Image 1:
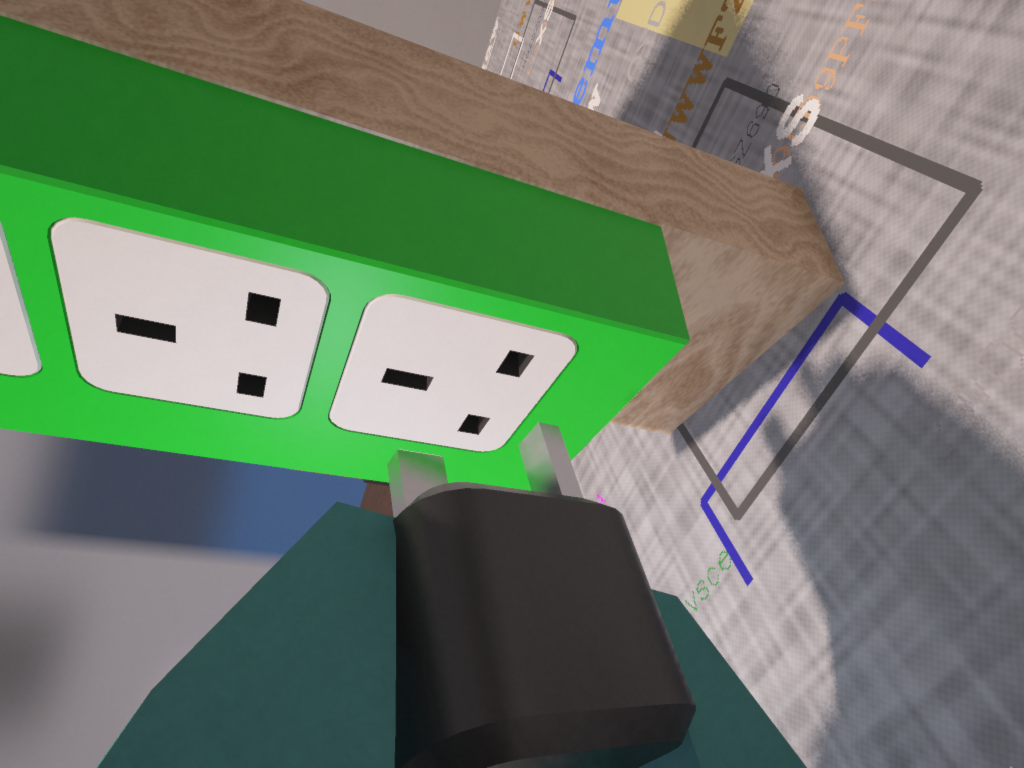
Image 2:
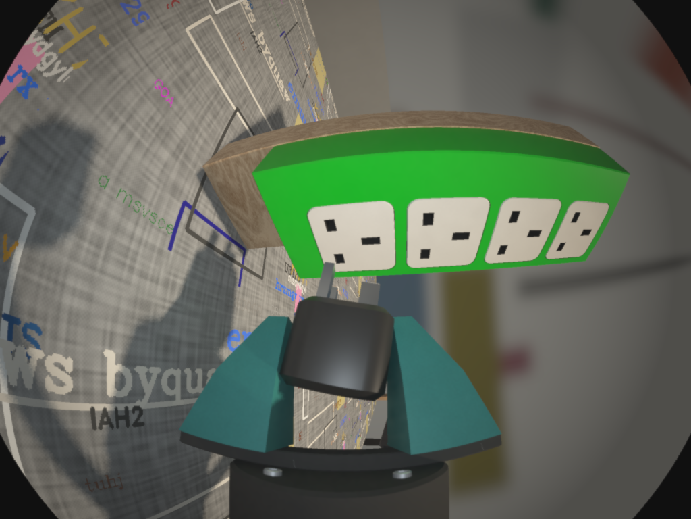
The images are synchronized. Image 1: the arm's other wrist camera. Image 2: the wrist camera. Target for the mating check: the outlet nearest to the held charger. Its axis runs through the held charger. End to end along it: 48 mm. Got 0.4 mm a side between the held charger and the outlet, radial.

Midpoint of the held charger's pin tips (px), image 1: x=456, y=464
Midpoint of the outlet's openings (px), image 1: x=446, y=387
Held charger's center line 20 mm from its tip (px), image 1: x=478, y=575
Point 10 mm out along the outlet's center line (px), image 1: x=445, y=432
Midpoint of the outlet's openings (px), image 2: x=354, y=241
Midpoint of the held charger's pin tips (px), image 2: x=353, y=281
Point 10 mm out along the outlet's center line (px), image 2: x=353, y=257
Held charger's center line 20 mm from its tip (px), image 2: x=345, y=325
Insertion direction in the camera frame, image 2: [0.08, -0.74, 0.67]
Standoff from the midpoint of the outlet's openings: 19.2 mm
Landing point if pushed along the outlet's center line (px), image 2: x=355, y=250
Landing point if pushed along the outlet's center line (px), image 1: x=456, y=371
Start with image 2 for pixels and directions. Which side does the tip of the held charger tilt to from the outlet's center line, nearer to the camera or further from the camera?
Nearer
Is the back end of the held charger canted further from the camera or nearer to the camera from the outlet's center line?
Further
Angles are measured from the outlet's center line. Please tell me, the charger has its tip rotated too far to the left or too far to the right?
Too far to the right.
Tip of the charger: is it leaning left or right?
Right.
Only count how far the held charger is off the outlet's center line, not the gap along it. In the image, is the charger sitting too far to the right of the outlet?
Yes
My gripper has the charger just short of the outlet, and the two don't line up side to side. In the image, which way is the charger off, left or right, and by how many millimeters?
Right, 0.8 mm
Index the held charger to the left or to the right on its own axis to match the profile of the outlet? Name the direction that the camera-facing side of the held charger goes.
Left
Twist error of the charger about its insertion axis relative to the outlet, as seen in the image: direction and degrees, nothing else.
clockwise 9.7°
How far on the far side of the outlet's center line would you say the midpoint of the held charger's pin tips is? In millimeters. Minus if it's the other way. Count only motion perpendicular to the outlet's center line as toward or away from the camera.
5.4
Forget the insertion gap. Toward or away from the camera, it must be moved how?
Toward the camera
